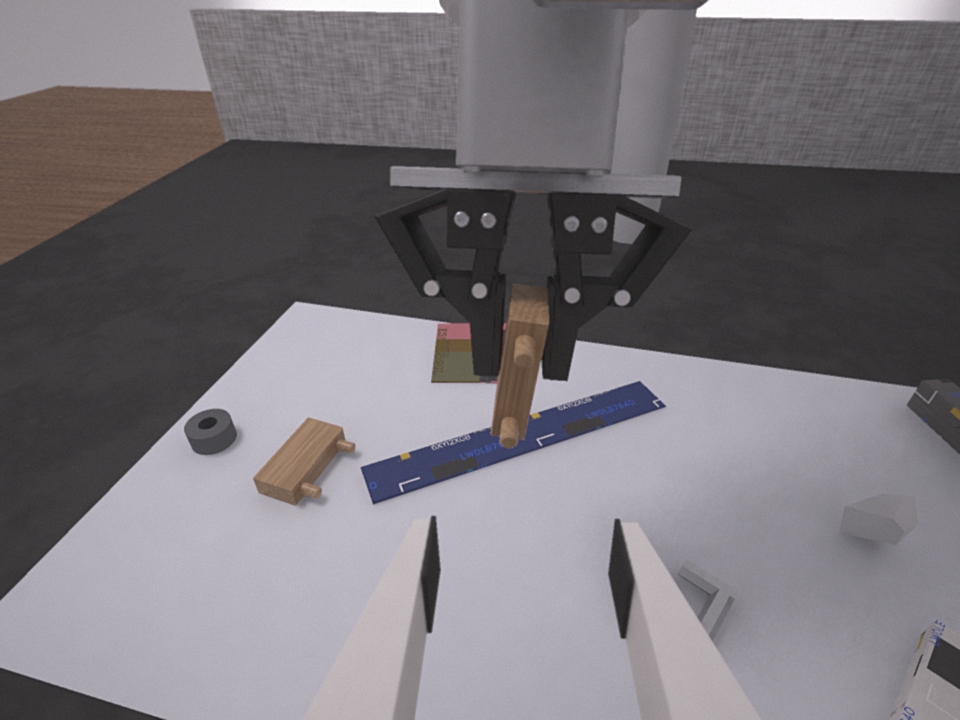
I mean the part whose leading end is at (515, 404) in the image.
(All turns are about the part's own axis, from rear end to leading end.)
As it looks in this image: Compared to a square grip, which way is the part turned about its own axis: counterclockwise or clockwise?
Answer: clockwise

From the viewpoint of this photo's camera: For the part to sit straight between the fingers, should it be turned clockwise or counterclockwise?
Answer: counterclockwise

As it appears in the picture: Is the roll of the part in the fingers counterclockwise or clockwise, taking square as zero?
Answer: clockwise
